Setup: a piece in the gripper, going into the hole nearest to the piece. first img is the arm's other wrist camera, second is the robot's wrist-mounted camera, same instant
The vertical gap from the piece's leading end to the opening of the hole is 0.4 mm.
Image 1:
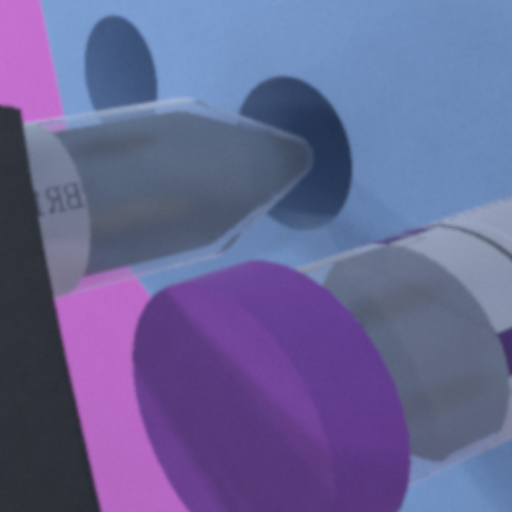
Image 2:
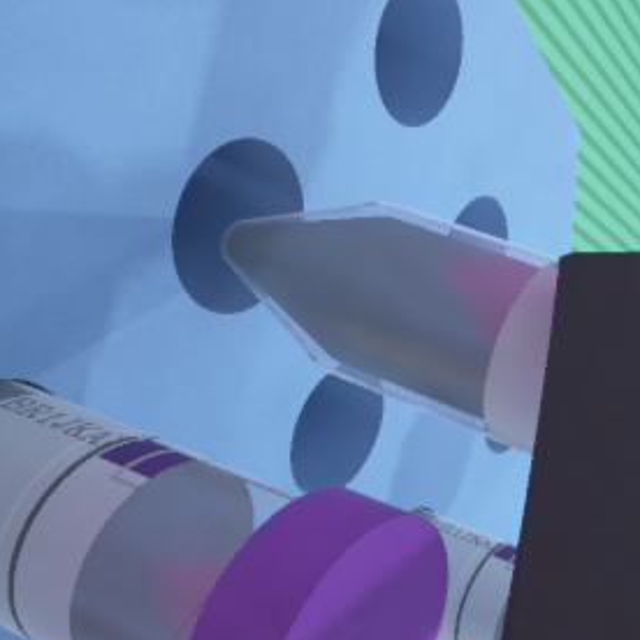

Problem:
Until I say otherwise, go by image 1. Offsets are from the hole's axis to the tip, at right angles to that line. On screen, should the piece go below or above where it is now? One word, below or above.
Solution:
above
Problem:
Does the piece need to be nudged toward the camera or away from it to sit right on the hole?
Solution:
Away from it
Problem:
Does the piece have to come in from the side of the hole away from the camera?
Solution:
No
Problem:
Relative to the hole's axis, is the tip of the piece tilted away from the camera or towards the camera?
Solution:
Away
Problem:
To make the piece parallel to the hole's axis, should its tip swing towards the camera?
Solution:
Yes
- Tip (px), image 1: (298, 156)
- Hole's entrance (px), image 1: (289, 154)
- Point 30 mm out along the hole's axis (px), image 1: (143, 194)
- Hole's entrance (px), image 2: (242, 227)
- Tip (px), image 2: (236, 241)
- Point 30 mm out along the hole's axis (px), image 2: (409, 276)
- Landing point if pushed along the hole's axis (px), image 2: (234, 241)
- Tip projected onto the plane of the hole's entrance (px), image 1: (300, 155)
